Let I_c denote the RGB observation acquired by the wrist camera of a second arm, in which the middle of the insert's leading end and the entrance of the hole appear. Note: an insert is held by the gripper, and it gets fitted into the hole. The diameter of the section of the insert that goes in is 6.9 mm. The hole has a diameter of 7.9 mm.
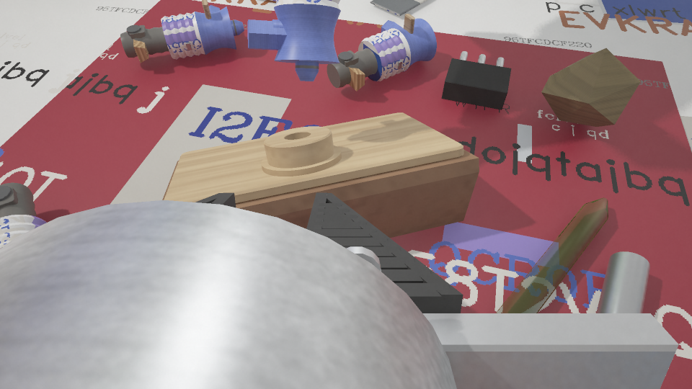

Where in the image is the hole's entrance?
(297, 135)
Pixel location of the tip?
(306, 81)
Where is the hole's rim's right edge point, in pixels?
(310, 133)
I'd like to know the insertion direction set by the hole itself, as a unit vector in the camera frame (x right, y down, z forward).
[0.13, 0.91, 0.39]
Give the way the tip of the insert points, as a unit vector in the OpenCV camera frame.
[-0.03, 0.97, 0.23]
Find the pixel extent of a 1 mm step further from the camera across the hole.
0.9
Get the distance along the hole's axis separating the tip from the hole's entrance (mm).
14.1
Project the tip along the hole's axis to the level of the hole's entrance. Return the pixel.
(314, 127)
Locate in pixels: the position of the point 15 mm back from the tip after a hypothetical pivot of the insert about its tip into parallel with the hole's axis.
(298, 27)
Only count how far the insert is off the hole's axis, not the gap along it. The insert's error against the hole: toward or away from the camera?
Away
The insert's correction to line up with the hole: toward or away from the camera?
Toward
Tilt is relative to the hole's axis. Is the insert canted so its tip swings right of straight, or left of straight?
Left
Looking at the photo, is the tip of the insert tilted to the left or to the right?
To the left.
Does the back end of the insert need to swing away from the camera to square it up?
No
